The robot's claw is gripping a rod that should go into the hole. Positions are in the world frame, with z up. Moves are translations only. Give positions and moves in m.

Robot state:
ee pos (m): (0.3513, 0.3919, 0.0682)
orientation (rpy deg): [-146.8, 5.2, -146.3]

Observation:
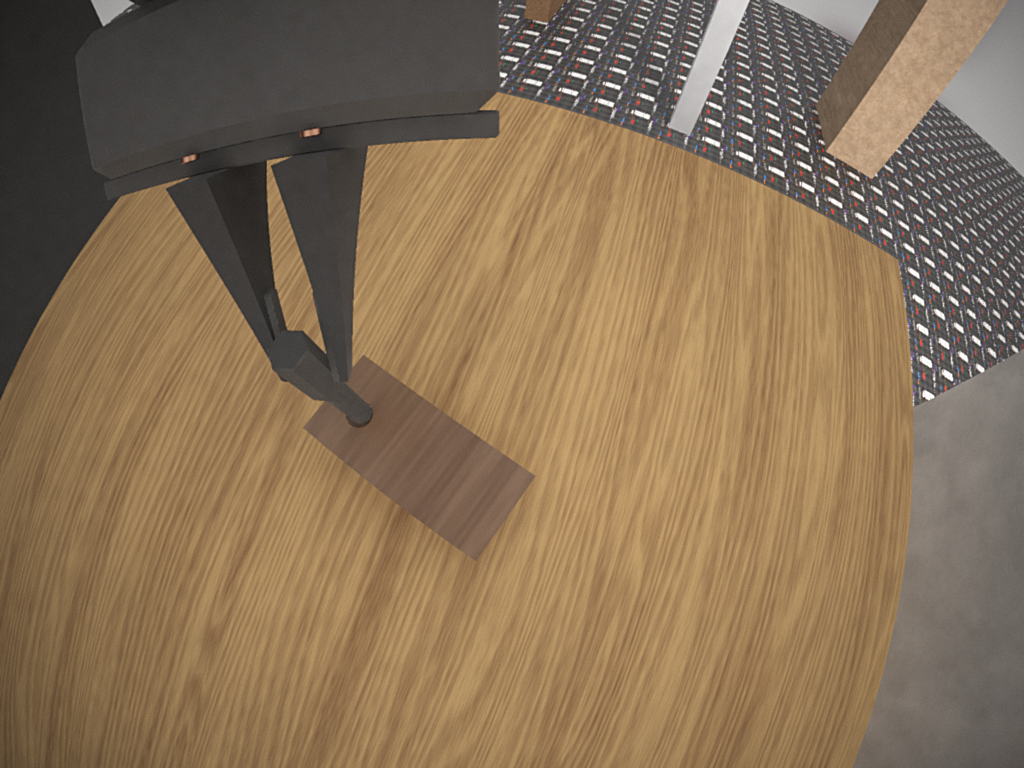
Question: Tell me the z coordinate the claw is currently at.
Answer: 0.0682 m

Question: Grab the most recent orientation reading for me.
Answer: [-146.8, 5.2, -146.3]
